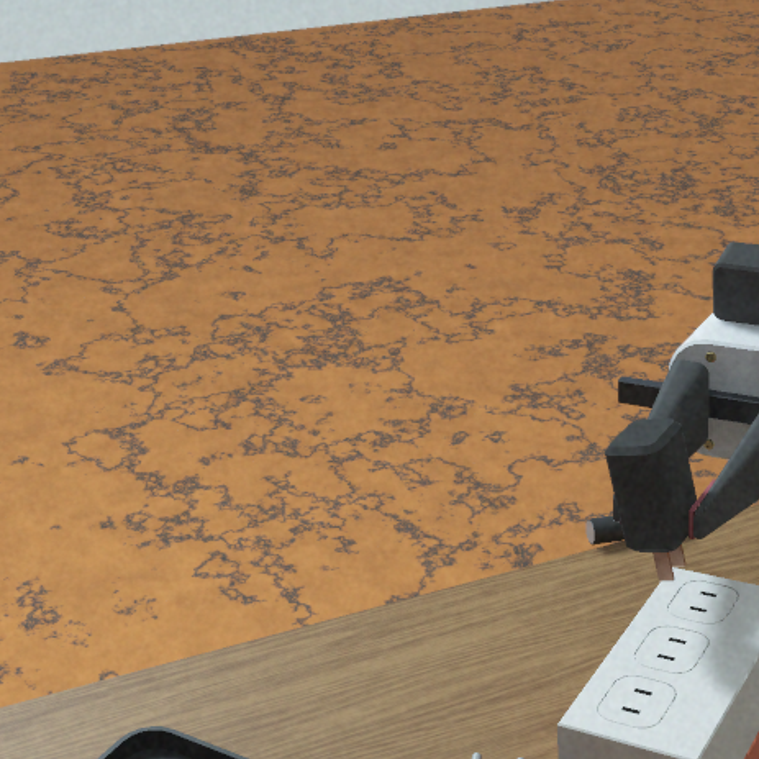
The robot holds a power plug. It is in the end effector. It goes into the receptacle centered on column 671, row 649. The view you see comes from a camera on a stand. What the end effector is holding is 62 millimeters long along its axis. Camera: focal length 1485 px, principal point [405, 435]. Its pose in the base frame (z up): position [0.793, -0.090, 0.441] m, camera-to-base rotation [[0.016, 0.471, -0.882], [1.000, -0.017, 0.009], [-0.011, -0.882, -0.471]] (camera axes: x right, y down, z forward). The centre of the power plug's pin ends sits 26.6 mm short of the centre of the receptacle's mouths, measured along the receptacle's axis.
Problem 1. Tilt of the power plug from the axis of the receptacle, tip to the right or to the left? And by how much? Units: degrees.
Right, 11°
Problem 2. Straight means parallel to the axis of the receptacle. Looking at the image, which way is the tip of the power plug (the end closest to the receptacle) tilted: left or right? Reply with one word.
right
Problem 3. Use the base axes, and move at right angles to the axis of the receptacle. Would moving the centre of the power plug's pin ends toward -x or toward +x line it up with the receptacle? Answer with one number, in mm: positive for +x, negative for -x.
14.4
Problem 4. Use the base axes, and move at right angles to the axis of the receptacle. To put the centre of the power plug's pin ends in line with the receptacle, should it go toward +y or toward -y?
-y
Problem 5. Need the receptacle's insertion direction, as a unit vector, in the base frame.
[0.04, 0.06, -1.00]
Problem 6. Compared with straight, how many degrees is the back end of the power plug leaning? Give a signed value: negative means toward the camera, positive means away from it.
+5°
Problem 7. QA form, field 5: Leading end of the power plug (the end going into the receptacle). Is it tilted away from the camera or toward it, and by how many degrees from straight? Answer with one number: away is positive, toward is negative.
-5°
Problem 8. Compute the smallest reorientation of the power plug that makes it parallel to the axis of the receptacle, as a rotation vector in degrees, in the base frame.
[-10, 7, 0]
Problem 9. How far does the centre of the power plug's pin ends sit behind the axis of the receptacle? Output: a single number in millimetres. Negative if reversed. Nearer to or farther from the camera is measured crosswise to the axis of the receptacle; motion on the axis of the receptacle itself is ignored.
14.6
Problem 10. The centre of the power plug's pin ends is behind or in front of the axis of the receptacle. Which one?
Behind
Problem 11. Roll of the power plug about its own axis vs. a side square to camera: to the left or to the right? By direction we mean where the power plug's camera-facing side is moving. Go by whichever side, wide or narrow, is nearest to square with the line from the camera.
Left
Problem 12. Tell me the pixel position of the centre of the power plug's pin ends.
[672, 573]
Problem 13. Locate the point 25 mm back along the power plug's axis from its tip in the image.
[660, 517]
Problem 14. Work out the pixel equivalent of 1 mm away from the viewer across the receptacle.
1.4
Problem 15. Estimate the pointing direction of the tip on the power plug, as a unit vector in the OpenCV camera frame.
[0.25, 0.91, 0.32]
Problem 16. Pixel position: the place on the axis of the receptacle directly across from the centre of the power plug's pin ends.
[672, 592]
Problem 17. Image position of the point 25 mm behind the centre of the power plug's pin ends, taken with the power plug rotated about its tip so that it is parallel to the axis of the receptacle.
[673, 519]
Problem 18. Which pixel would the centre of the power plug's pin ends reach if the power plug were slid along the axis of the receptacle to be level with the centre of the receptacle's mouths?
[672, 628]
